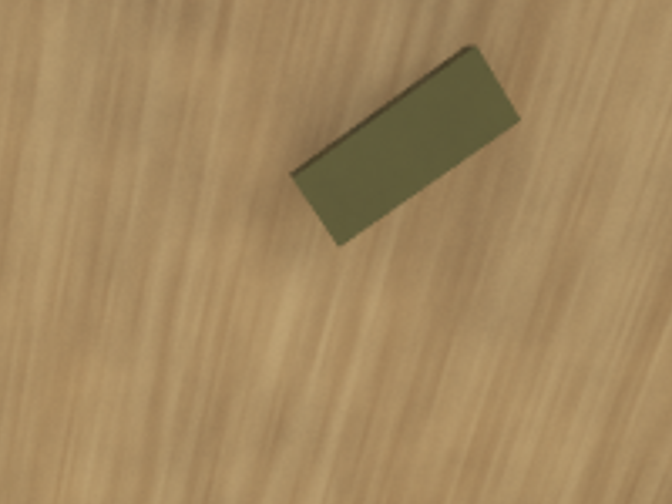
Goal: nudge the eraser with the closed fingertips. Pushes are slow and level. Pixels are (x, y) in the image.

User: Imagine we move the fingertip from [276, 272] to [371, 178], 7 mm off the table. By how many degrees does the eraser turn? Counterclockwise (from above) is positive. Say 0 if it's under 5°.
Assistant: 0
